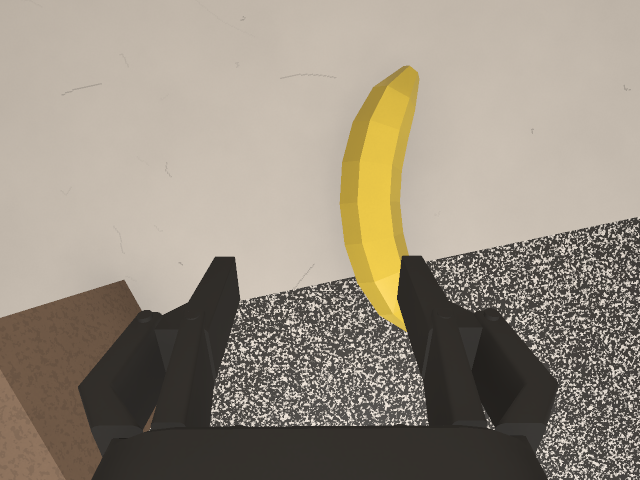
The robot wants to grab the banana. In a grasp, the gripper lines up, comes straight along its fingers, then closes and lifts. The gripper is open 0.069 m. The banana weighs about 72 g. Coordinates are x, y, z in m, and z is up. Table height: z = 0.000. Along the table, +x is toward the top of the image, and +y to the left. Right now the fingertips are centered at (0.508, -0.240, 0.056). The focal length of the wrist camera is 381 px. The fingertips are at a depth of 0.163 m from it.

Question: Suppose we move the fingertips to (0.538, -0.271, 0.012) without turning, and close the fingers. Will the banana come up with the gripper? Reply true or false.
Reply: true

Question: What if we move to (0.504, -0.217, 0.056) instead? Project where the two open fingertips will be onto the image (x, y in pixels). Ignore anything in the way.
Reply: (184, 288) and (345, 287)

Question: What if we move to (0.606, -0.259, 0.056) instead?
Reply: (281, 44) and (447, 43)
